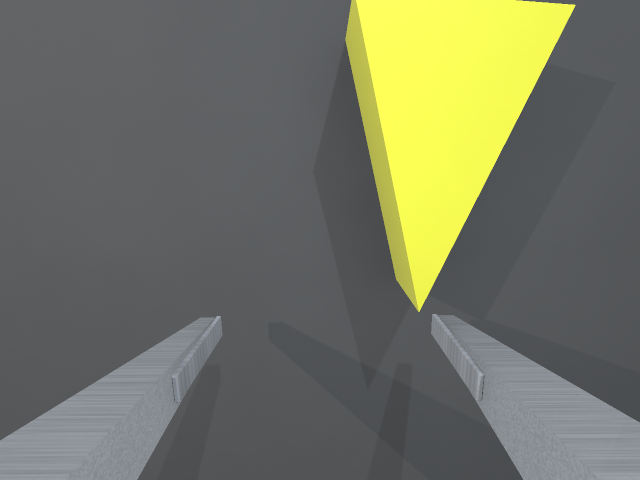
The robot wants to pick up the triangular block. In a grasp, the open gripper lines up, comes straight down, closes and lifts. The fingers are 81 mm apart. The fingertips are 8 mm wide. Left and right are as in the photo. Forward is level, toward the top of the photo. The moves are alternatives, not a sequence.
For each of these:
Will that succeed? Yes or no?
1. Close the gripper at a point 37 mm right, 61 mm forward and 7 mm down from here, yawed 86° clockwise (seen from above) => No
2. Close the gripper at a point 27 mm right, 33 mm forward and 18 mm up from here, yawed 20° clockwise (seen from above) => No
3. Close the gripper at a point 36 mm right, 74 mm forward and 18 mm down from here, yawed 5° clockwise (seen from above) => Yes
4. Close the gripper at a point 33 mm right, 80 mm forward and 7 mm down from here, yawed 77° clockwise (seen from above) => No
